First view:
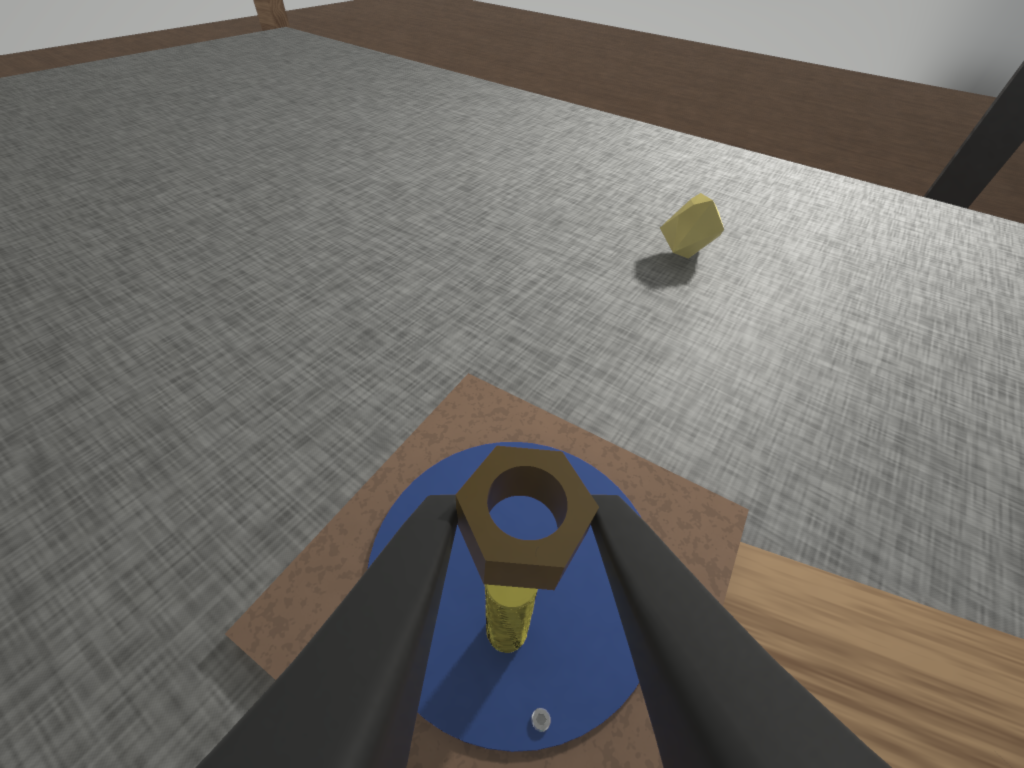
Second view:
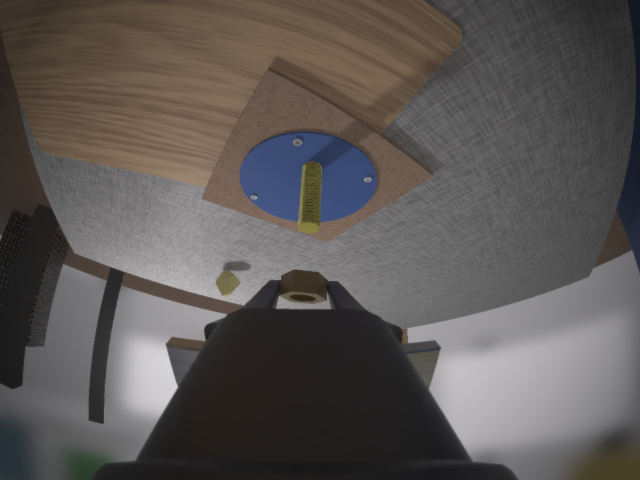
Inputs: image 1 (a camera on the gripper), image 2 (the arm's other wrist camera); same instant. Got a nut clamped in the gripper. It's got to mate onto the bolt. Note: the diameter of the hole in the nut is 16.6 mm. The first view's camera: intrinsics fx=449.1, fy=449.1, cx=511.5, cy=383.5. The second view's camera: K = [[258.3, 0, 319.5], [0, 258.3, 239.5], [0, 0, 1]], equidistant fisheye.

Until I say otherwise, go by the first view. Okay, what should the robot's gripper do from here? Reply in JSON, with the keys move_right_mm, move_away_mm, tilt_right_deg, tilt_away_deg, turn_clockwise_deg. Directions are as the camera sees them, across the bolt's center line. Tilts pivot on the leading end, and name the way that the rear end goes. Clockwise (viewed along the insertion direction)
{"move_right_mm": -1.0, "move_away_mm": 0.2, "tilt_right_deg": -2, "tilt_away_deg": 0, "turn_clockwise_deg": 0}
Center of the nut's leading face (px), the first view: (521, 528)
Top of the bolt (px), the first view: (511, 580)
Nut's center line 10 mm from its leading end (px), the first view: (525, 508)
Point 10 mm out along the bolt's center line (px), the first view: (513, 567)
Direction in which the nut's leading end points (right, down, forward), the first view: [-0.07, 0.66, 0.74]
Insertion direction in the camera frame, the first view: [-0.03, 0.66, 0.75]
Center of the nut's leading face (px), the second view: (304, 277)
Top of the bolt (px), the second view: (308, 228)
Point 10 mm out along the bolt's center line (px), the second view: (308, 241)
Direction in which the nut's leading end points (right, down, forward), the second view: [0.06, -0.88, 0.46]
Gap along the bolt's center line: 35.9 mm
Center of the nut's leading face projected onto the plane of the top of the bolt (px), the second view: (307, 227)
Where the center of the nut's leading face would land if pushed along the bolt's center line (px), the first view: (515, 581)
